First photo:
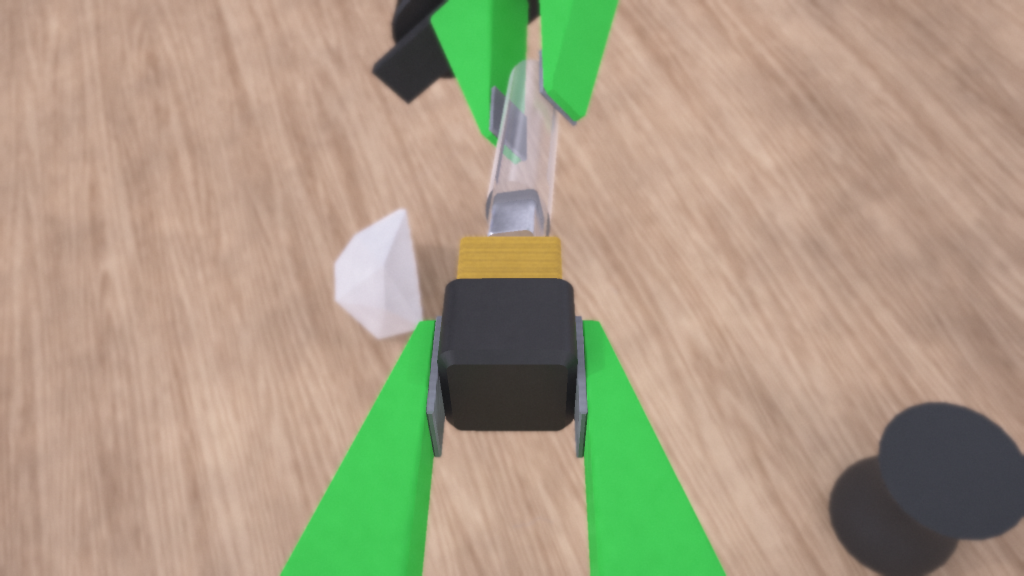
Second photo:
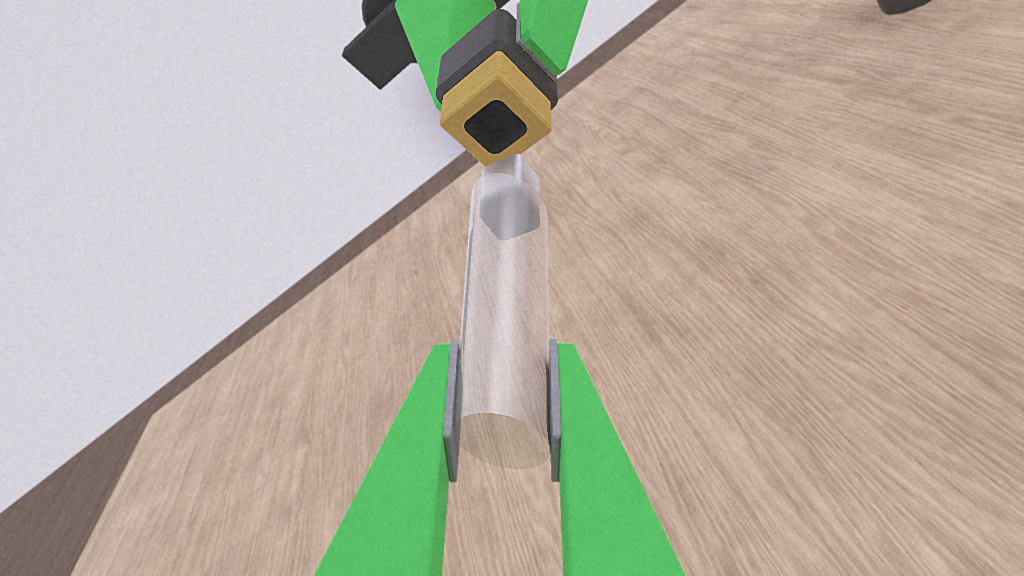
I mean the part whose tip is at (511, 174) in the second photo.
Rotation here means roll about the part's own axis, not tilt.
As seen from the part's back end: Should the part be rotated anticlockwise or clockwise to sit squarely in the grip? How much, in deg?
29.0° clockwise
